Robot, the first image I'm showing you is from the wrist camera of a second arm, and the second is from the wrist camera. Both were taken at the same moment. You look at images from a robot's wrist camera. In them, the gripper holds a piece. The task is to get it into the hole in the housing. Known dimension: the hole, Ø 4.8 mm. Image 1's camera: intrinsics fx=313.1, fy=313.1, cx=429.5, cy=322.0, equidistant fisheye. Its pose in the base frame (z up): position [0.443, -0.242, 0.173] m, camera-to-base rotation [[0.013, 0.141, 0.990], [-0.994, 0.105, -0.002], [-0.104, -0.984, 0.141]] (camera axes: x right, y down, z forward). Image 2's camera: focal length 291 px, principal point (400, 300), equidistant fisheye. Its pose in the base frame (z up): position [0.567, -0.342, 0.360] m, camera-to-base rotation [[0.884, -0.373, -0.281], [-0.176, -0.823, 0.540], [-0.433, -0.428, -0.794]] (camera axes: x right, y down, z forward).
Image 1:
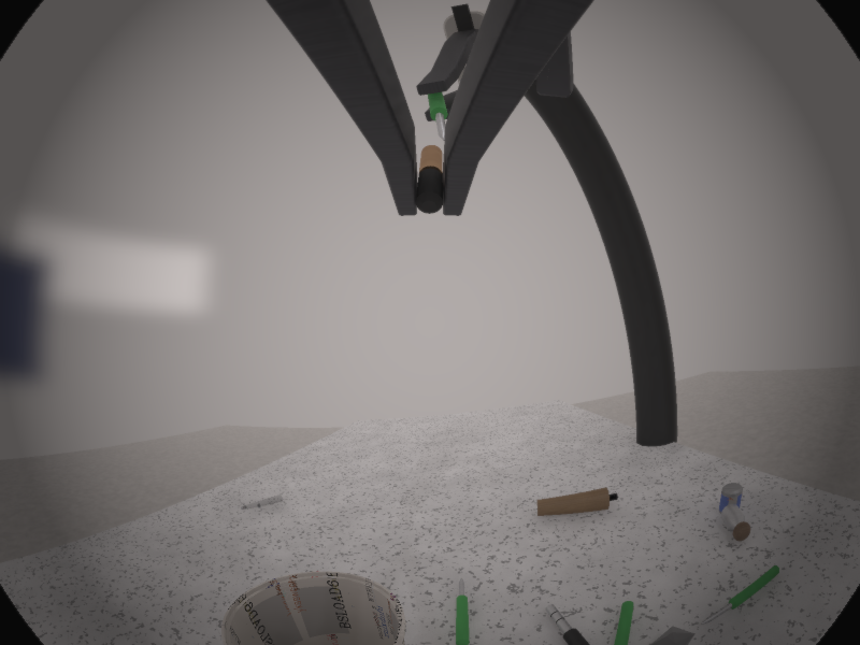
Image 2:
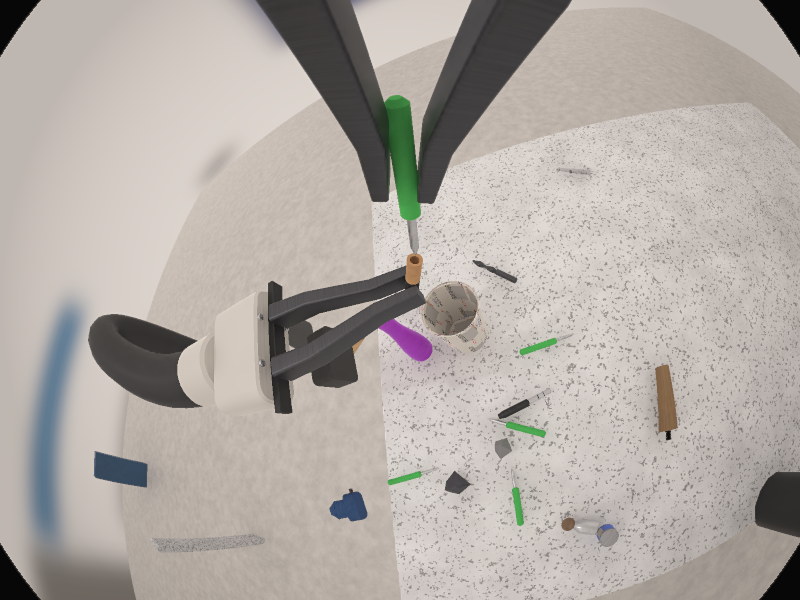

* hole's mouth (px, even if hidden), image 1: (431, 154)
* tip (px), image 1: (444, 140)
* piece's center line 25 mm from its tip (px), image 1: (439, 115)
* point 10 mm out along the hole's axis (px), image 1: (432, 144)
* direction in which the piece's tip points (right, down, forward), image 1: [0.06, 0.89, -0.45]
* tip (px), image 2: (415, 254)
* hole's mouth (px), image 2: (414, 259)
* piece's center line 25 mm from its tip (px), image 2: (410, 215)
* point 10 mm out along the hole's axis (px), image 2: (416, 247)
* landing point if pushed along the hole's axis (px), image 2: (414, 268)
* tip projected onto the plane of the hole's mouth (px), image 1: (444, 150)
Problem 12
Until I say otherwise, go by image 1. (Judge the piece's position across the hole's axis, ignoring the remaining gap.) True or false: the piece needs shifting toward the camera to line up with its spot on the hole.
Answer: False
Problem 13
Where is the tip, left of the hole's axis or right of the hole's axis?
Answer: right
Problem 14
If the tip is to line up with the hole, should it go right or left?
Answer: left
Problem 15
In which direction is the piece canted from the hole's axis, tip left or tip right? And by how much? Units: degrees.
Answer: 5° right
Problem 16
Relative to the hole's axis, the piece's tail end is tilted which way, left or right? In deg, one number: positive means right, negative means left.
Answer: -5
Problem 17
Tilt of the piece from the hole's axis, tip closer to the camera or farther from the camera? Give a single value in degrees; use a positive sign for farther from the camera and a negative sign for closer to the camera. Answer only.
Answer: 7
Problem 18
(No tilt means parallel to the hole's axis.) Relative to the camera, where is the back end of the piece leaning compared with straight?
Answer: Toward the camera
